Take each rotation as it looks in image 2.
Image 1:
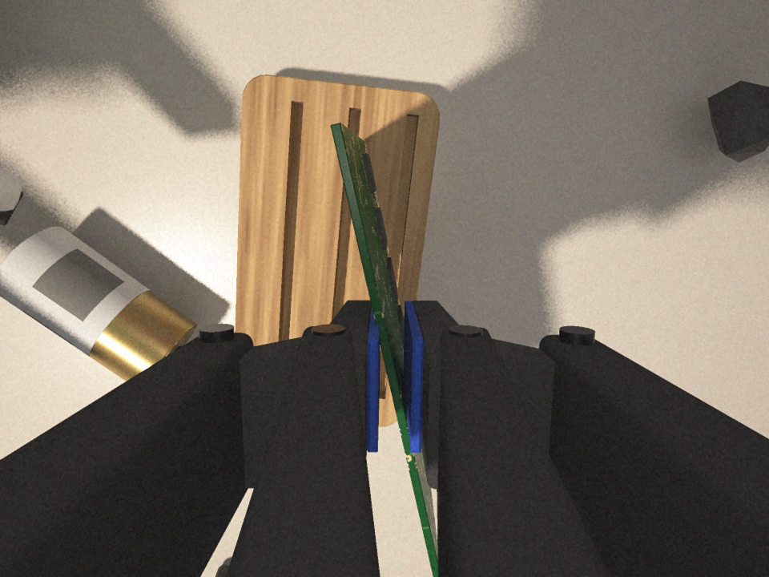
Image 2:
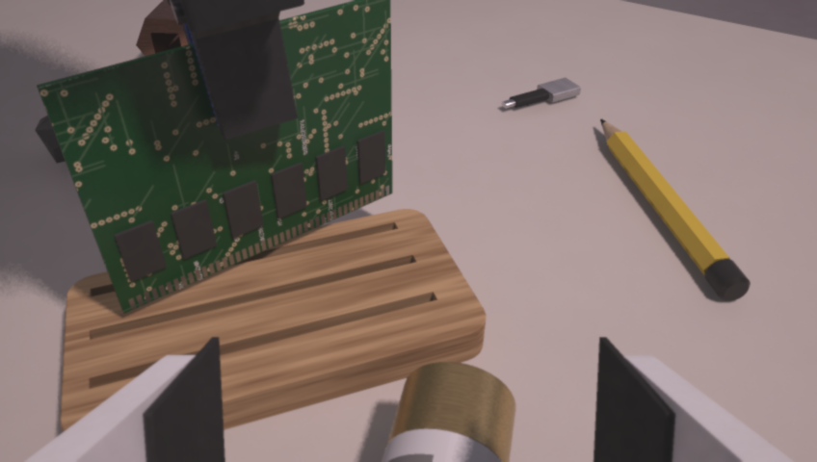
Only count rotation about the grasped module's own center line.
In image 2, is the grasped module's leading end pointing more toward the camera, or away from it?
away
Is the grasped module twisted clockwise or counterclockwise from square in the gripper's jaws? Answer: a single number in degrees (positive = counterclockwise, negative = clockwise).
12
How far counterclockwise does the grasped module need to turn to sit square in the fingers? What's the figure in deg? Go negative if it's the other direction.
-12
